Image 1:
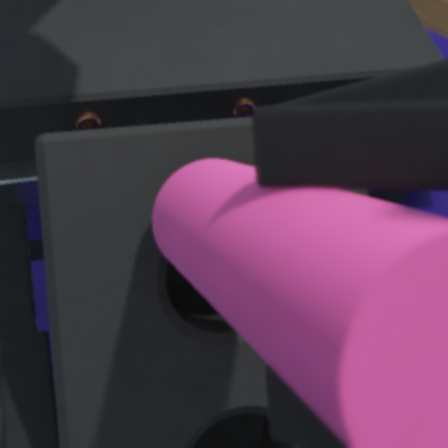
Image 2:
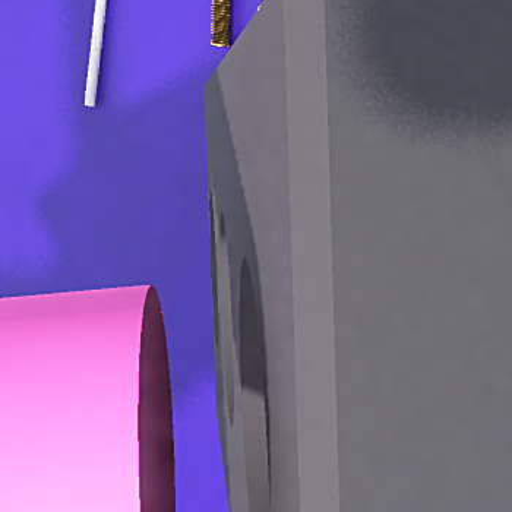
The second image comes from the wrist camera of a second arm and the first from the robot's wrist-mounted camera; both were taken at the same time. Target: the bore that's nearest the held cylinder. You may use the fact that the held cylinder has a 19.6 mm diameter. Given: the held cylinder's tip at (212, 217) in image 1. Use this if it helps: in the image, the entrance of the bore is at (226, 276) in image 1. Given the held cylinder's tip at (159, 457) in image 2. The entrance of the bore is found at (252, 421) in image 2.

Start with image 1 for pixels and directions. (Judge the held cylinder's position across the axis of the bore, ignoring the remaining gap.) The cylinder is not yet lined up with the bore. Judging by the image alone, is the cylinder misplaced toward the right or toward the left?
Toward the left

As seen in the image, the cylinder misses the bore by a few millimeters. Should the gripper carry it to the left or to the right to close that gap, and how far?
To the right, 3.7 mm

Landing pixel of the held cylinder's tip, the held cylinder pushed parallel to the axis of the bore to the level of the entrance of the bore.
(205, 214)

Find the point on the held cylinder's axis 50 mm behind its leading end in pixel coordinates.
(310, 274)

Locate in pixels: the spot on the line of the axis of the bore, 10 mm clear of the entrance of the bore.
(238, 285)

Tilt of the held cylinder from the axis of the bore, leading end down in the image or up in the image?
Up

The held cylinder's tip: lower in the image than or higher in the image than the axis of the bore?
Higher

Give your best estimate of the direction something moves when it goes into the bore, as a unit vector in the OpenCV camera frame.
[-0.38, 0.05, 0.92]

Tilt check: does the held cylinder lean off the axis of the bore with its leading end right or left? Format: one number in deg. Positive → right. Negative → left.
-2

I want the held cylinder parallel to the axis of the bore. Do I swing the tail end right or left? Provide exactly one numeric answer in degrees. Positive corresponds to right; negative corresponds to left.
-2

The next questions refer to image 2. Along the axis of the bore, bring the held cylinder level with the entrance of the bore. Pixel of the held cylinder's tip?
(266, 442)

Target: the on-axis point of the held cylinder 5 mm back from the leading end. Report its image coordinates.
(63, 471)

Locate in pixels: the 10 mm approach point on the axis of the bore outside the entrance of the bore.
(100, 442)

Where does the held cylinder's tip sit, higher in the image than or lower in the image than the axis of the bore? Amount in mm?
Lower, 1.4 mm

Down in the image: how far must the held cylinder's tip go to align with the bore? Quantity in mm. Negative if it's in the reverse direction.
-1.4

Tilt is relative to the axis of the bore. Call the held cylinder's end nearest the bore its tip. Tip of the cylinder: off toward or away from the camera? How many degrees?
Toward, 4°

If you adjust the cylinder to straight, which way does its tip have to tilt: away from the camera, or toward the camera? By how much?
Away from the camera, 4 degrees
